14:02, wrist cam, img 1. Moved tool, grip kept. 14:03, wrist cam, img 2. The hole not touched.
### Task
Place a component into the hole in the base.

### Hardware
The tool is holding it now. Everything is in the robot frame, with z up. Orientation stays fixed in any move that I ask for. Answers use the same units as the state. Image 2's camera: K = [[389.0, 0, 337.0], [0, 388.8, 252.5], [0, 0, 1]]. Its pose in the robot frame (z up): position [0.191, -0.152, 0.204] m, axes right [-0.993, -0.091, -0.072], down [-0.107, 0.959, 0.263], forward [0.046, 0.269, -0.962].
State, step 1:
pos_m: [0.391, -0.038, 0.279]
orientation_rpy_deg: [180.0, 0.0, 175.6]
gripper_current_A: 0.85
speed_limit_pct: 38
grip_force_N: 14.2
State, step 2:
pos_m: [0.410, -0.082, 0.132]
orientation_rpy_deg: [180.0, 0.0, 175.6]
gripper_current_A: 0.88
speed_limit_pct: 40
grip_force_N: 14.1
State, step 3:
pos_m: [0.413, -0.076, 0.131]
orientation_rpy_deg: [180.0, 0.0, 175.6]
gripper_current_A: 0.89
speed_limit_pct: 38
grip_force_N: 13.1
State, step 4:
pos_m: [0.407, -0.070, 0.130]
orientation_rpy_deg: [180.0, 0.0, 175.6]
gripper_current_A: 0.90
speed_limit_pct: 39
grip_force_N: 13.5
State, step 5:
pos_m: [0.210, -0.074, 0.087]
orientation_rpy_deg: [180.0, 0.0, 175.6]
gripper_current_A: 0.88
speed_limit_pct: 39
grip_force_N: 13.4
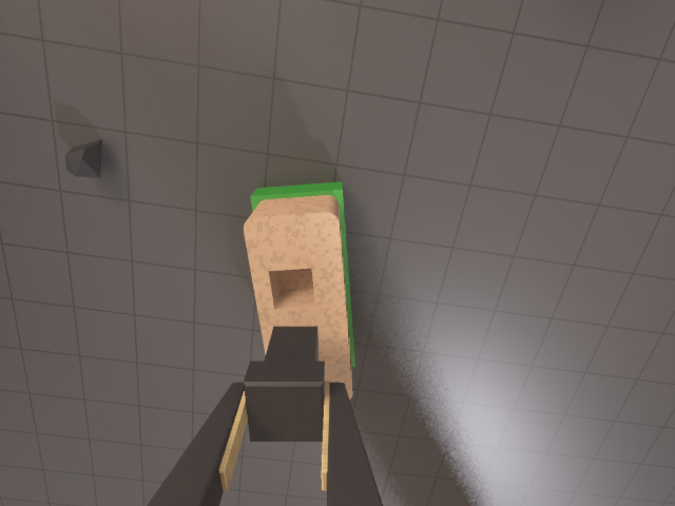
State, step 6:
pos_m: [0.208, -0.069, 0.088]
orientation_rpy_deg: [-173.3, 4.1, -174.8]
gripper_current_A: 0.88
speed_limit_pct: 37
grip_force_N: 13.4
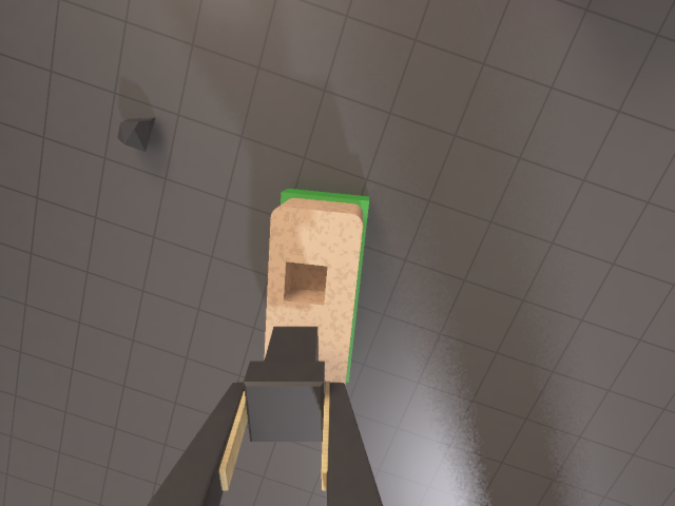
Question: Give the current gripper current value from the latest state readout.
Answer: 0.88 A
